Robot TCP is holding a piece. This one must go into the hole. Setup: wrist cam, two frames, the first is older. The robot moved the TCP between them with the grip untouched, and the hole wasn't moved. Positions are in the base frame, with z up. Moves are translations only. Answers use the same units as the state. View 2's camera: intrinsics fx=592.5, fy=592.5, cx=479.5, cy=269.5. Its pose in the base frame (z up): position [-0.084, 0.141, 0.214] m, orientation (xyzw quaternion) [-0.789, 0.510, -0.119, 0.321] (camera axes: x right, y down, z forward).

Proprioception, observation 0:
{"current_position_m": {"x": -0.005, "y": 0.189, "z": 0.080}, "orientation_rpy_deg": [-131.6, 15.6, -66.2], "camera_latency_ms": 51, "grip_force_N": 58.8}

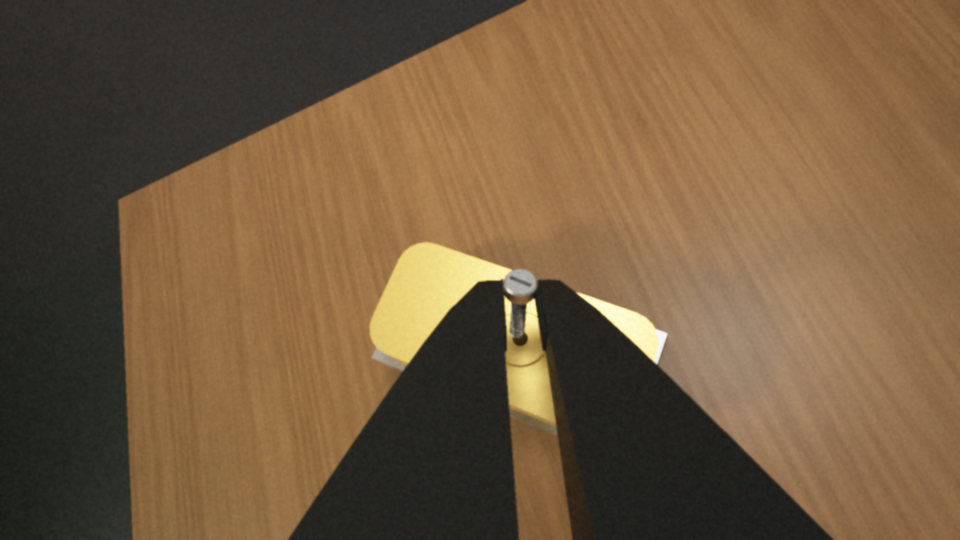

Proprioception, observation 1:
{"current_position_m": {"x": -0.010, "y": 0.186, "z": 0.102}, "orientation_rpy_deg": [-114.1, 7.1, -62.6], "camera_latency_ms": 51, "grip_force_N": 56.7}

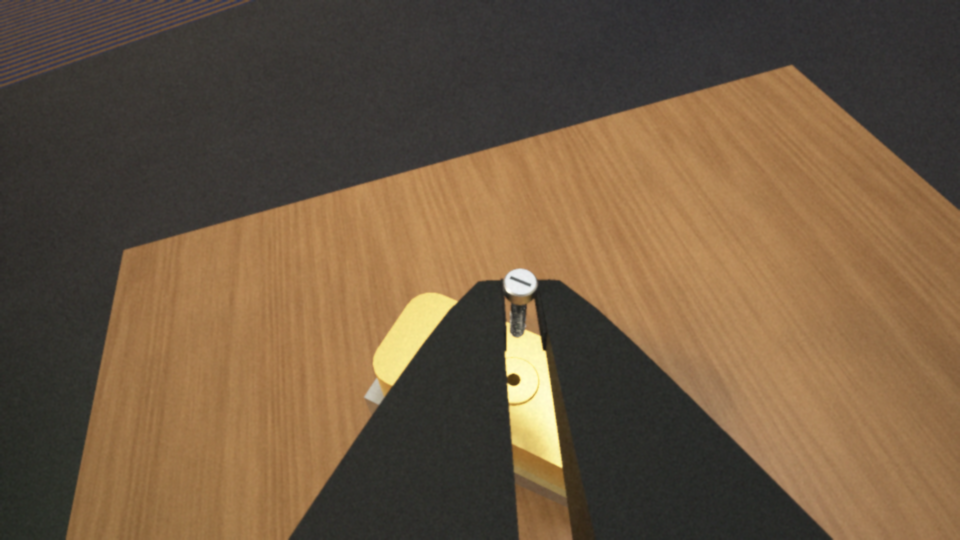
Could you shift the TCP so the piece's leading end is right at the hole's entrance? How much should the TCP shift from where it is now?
{"x": 0.000, "y": 0.004, "z": -0.028}
